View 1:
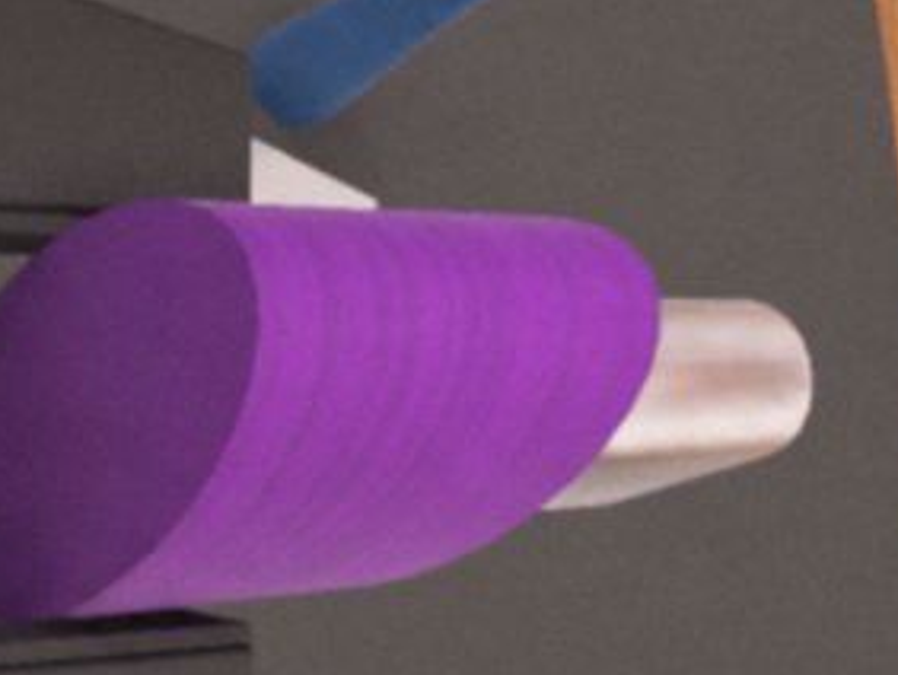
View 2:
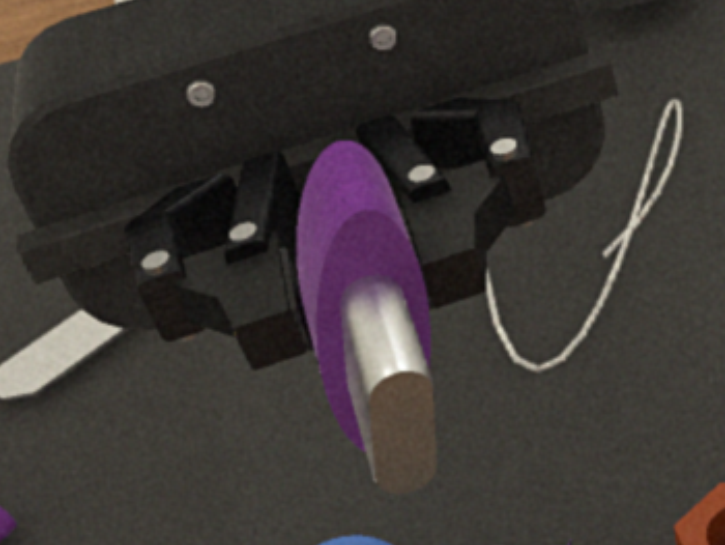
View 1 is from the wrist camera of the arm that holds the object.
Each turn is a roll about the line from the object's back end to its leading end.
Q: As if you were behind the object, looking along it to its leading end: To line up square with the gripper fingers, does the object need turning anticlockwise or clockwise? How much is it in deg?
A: Clockwise, 12°
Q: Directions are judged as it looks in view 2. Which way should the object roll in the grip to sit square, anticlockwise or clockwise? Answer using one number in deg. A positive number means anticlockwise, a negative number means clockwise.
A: 12
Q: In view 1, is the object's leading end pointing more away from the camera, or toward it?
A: Away
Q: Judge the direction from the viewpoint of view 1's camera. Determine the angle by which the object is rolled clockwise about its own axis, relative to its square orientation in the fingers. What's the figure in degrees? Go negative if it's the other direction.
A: -12
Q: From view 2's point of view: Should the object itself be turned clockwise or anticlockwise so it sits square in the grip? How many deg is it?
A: Anticlockwise, 12°
